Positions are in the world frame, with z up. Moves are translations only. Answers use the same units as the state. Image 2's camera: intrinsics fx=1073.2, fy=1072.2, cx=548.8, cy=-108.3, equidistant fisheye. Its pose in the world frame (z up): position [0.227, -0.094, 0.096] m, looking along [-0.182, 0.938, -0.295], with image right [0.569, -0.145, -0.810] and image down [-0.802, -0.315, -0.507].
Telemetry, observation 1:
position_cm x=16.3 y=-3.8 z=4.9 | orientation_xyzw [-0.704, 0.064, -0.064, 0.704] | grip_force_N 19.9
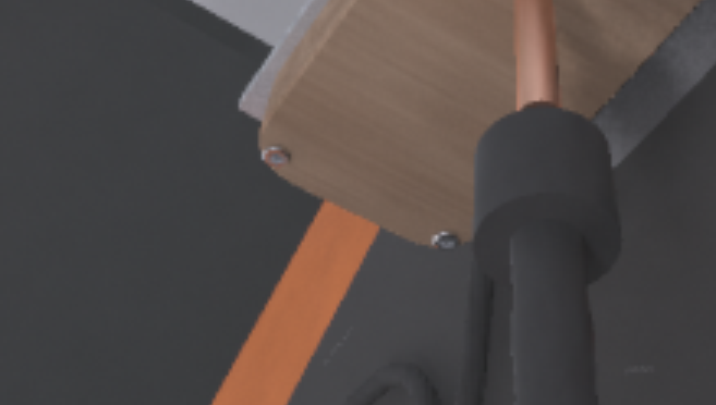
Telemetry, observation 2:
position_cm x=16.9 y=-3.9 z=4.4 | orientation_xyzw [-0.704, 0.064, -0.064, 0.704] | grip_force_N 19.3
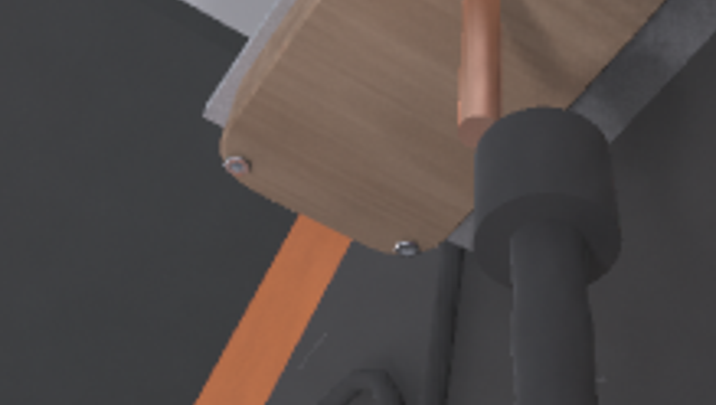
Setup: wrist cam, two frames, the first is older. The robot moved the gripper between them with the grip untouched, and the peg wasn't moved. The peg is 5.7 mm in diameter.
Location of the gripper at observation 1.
x=16.3 y=-3.8 z=4.9
